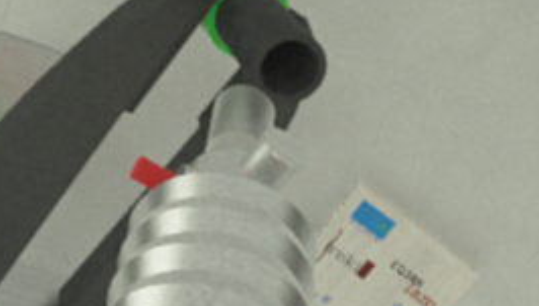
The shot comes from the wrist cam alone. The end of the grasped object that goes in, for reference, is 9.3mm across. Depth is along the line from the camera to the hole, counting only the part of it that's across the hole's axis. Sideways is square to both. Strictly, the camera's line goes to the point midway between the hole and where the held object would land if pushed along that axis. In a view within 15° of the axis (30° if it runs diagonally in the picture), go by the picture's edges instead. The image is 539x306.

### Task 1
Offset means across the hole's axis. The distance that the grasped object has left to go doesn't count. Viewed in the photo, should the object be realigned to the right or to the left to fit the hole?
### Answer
Right
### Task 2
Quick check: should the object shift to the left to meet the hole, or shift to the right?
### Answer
It should shift to the right.
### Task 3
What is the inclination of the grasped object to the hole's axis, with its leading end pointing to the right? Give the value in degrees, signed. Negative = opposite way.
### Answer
22
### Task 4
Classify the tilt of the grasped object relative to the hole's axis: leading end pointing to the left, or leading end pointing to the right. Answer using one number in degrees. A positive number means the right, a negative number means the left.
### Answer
22
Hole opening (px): (289, 68)
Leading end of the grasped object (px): (244, 108)
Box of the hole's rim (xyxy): [261, 41, 318, 95]
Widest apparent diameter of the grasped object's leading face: 57 px
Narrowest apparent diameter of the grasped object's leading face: 46 px
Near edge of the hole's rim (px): (274, 46)
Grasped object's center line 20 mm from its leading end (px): (232, 190)
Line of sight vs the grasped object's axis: 34°
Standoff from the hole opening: 2.5 mm
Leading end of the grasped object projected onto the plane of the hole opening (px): (239, 101)
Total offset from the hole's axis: 9.6 mm
